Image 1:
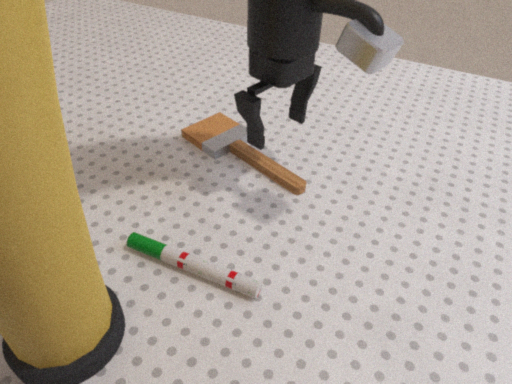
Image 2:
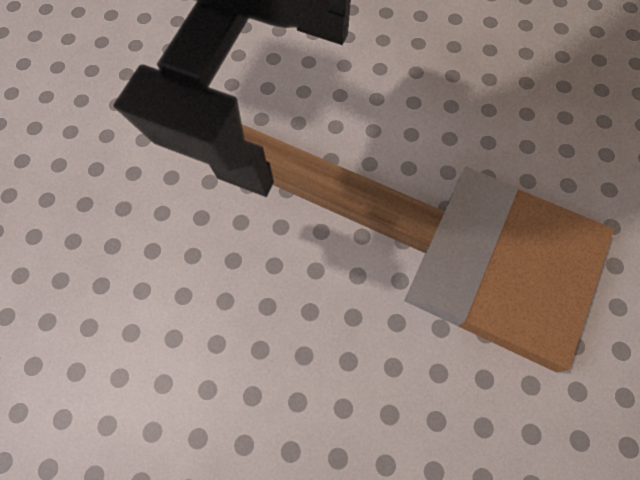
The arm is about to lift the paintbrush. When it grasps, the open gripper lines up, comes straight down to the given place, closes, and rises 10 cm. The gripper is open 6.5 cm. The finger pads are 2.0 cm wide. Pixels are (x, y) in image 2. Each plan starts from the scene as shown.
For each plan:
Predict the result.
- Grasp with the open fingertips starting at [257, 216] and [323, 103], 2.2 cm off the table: The fingers miss it, and close on air.
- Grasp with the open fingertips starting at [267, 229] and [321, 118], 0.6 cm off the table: It's held firmly, and lifts cleanly.
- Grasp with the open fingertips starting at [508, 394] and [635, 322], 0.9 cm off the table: It slips out as the fingers close.
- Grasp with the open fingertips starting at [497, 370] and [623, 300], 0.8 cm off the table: It slips out as the fingers close.
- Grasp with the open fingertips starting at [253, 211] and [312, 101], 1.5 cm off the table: The fingers miss it, and close on air.
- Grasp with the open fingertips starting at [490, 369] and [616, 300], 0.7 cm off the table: It slips out as the fingers close.
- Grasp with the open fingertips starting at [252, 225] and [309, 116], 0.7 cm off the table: It's held firmly, and lifts cleanly.
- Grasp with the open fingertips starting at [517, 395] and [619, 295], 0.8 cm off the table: It slips out as the fingers close.
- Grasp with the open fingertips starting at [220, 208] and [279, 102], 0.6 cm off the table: It's held firmly, and lifts cleanly.
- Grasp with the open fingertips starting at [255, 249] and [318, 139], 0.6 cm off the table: It's held firmly, and lifts cleanly.
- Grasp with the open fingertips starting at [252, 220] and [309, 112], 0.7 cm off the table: It's held firmly, and lifts cleanly.
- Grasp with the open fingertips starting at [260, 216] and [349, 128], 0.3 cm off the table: It's held firmly, and lifts cleanly.
